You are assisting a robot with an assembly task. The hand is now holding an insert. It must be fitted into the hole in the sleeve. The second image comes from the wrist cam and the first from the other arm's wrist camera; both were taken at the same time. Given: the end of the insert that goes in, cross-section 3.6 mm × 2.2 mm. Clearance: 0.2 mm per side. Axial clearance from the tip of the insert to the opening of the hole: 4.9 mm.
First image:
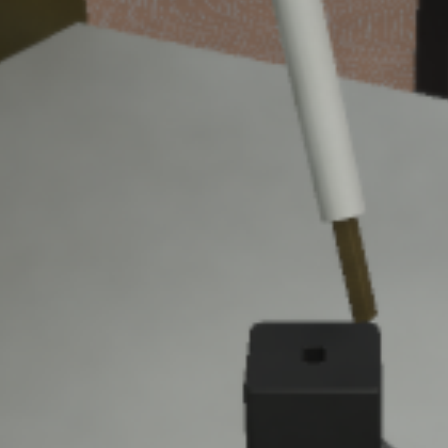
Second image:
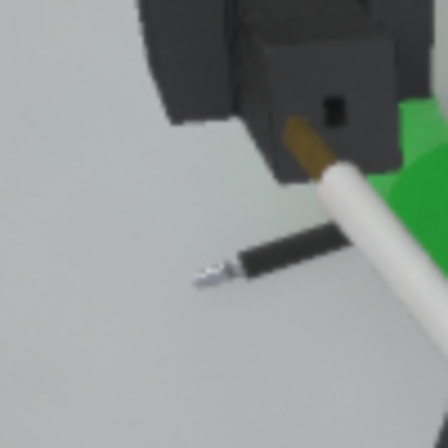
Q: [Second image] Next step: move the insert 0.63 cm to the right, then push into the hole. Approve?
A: No. Tilt the insert's rear end 12° to the left and 16° toward the top of the picture, pivoting on its tip. Turn it 16° anticlockwise, as seen from its rear end. Then make that move, and guide it straight in.
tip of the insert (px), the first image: [365, 318]
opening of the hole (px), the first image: [314, 354]
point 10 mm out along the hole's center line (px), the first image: [312, 279]
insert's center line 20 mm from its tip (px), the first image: [329, 150]
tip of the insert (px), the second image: [293, 129]
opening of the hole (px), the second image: [335, 112]
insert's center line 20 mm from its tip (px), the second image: [366, 220]
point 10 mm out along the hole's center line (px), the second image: [354, 137]
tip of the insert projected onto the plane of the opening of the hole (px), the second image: [285, 116]
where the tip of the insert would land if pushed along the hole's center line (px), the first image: [365, 354]

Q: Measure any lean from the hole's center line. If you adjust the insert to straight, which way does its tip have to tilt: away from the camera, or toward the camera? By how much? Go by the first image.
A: Away from the camera, 16 degrees

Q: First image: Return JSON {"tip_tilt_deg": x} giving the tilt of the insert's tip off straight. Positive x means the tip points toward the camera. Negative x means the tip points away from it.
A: {"tip_tilt_deg": 16}
